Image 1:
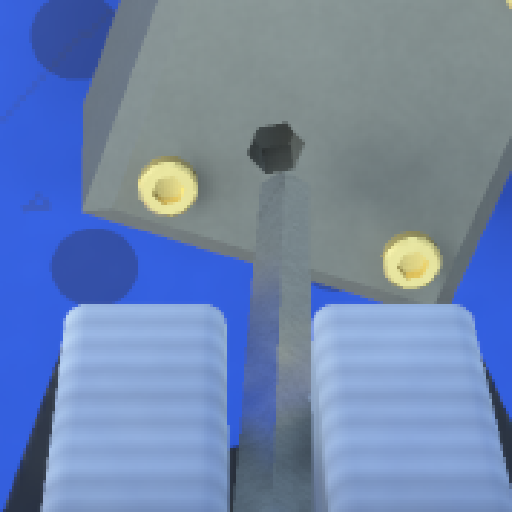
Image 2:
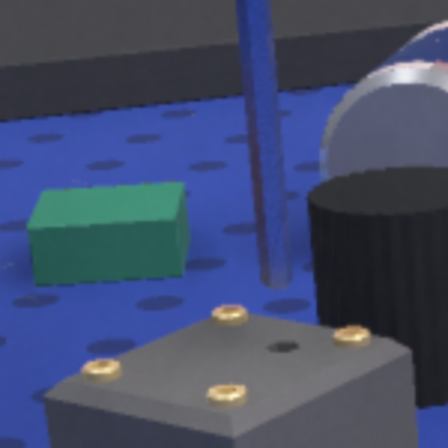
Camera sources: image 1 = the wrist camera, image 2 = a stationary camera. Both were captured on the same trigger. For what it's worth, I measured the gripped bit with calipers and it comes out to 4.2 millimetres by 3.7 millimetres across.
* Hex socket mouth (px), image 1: (275, 148)
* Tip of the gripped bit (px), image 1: (284, 196)
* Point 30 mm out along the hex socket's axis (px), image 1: (309, 330)
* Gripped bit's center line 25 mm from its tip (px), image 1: (281, 288)
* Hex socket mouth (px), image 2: (282, 347)
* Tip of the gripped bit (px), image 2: (277, 282)
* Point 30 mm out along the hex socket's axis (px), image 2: (260, 119)
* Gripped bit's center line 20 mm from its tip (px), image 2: (265, 141)
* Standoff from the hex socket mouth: 8.7 mm
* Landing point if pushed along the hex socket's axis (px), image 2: (283, 346)
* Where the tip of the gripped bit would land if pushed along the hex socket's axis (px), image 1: (275, 150)
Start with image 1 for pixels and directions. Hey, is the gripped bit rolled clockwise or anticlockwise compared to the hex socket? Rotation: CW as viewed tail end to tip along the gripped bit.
Anticlockwise
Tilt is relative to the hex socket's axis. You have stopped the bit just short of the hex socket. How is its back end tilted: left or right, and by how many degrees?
Left, 3°
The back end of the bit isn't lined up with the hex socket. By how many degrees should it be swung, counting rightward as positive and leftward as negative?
+3°
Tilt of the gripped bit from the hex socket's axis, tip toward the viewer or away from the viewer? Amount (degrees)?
12° away
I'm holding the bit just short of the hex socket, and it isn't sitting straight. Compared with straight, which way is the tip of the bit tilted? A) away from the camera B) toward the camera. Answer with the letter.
A
